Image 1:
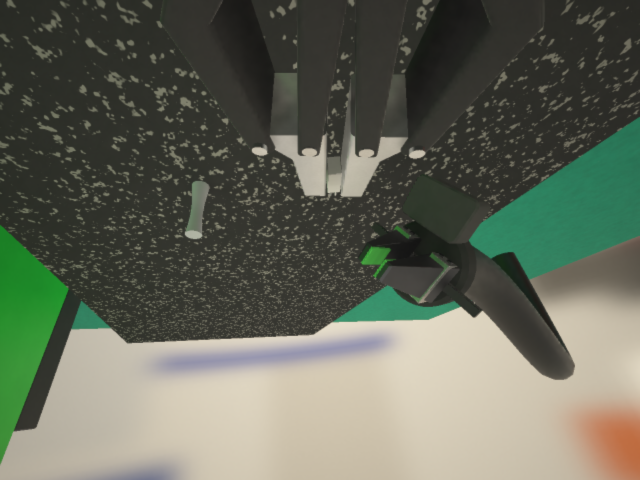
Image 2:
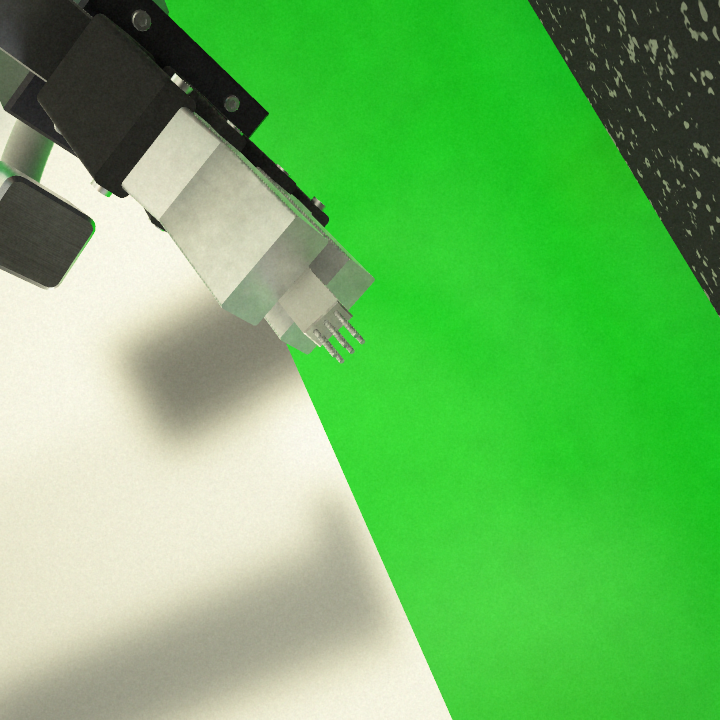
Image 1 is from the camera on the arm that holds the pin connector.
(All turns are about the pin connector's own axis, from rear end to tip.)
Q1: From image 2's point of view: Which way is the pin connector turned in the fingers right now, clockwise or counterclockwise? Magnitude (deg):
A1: 7 deg clockwise

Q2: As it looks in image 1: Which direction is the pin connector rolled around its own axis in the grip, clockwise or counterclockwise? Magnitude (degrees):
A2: 7 deg counterclockwise

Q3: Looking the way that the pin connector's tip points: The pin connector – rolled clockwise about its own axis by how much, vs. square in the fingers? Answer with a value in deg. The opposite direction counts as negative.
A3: -7
